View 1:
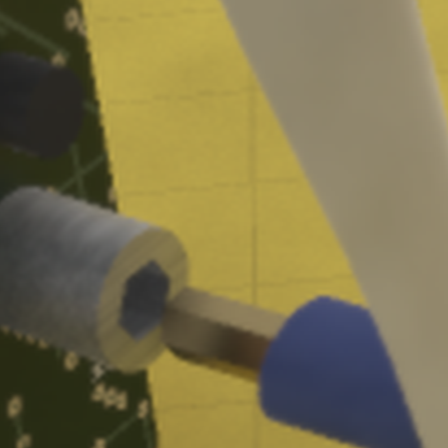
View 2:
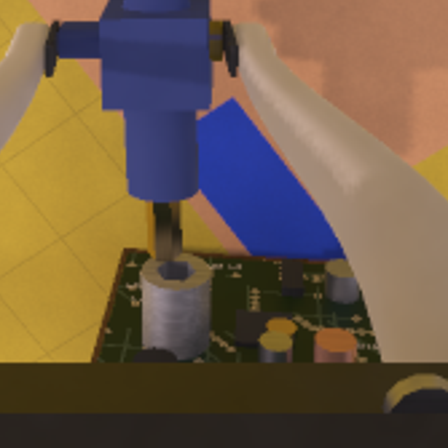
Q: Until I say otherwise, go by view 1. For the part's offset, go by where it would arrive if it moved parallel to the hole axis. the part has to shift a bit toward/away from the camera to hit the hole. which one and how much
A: toward, 4 mm
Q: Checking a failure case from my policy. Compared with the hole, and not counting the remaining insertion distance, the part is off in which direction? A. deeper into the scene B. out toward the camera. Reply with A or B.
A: A
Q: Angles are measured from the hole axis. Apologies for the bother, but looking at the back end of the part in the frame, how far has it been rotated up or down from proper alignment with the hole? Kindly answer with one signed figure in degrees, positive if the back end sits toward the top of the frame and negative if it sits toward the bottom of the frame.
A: +2°
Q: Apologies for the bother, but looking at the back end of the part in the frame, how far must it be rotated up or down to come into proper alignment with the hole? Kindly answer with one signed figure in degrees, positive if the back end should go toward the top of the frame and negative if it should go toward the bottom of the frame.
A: -2°
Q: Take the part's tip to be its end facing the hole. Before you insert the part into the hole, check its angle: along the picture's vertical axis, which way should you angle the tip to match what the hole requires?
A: Up
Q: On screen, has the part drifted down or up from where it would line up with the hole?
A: Down
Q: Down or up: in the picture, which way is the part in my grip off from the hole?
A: down
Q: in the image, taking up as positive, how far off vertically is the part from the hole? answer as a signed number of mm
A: -1 mm
